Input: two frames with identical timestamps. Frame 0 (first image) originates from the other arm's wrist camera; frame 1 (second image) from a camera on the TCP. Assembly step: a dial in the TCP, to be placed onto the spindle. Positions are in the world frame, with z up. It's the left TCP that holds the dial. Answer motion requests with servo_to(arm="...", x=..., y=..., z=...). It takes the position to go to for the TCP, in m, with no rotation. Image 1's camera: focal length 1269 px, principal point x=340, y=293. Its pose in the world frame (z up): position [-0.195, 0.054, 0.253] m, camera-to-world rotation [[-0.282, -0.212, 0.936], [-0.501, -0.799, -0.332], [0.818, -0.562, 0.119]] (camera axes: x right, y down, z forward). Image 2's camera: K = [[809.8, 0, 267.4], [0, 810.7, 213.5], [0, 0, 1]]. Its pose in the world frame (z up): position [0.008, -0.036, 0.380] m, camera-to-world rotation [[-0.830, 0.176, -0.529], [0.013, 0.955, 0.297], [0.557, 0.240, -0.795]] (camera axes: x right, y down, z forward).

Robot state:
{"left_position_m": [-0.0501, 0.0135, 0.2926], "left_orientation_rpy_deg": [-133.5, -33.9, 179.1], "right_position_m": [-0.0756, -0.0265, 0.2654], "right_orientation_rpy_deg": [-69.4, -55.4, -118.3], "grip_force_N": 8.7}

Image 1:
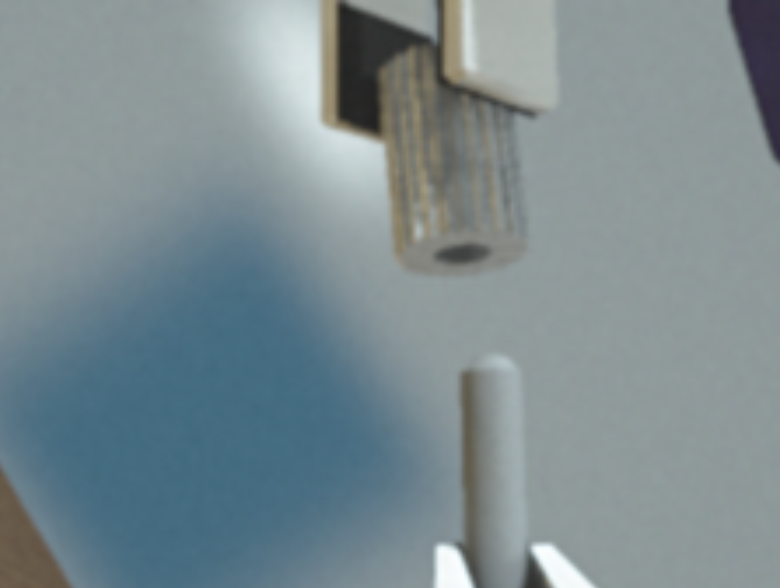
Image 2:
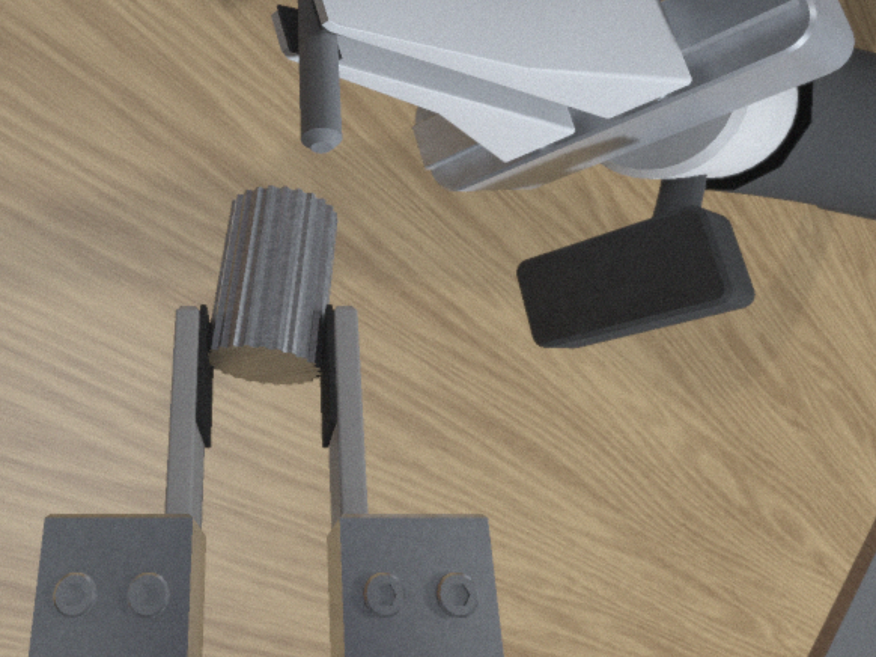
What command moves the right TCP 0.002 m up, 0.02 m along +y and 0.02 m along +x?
servo_to(arm="right", x=-0.0556, y=-0.0065, z=0.2674)

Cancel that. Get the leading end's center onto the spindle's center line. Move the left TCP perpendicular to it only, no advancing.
servo_to(arm="left", x=-0.0564, y=0.0156, z=0.2943)
